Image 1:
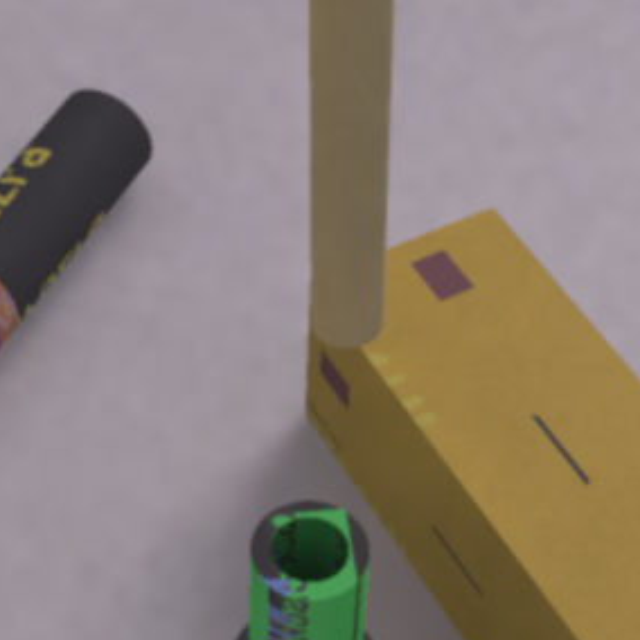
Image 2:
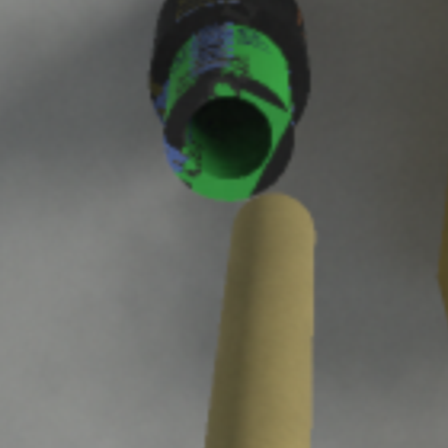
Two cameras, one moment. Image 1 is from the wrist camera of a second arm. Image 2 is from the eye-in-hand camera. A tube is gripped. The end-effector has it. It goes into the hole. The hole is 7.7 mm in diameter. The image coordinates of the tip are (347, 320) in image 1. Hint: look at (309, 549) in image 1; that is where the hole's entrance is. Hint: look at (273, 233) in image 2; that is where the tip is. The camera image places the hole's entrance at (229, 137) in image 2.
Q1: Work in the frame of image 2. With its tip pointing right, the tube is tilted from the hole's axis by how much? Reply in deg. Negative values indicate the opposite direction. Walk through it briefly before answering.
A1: Tip at (273, 233)
30 mm back along its center line: (263, 370)
If it were straight, that would be at (279, 371)
The difference has a component of 16.6 px left
At about 15.58 px/mm, that's 16.6 / 15.58 = 1.1 mm
Its tail end leans asin(1.1 / 30) = 2° that way, so its tip points right
Answer: 2

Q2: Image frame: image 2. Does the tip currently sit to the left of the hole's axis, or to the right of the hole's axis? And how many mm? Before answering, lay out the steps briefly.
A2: Tip at (273, 233), hole at (229, 137)
Gap along the axis ≈ 30.9 mm
Pushed straight in, it lands at (268, 129)
Its miss has a component of 39.2 px right
Scale that way ≈ 11.35 px/mm
Offset = 39.2 / 11.35 = 3.5 mm
Answer: right, 3.5 mm
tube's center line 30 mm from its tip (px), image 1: (350, 67)
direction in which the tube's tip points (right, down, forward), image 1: [0.05, 0.66, 0.75]
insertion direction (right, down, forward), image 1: [0.02, 0.67, 0.74]
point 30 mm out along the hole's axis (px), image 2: (227, 239)
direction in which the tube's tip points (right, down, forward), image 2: [0.02, -0.20, 0.98]
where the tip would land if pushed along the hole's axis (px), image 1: (334, 527)
